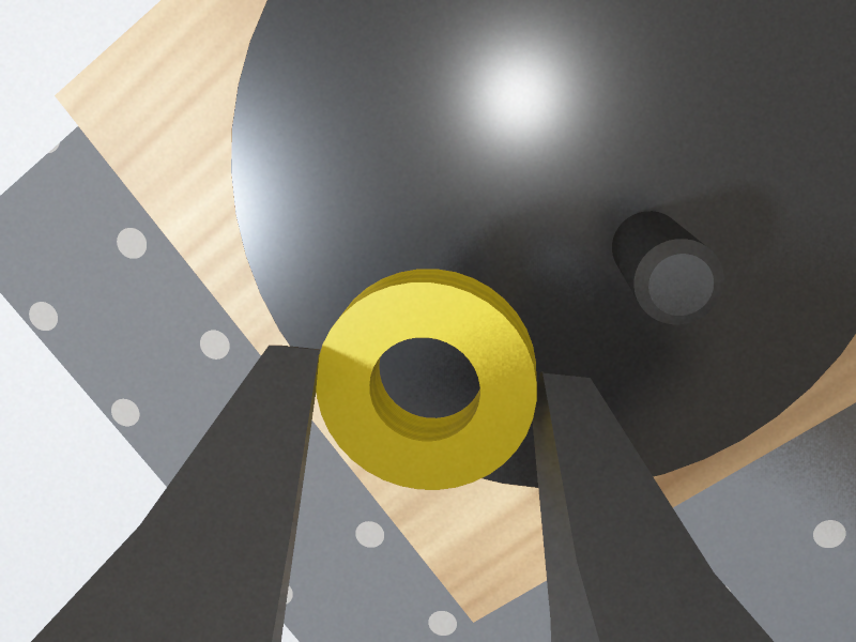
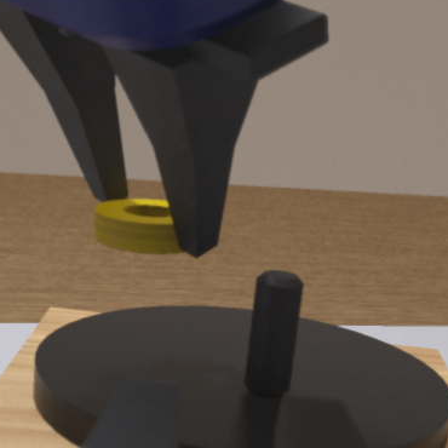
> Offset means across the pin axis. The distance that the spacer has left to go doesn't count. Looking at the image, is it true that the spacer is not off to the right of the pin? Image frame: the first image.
Yes
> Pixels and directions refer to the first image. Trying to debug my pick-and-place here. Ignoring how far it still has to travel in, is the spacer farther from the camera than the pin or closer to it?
Farther
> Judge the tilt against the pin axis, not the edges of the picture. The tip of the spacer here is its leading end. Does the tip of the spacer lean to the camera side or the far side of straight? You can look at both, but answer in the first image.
It leans to the camera side, by 2°.
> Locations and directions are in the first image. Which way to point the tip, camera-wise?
Away from the camera.
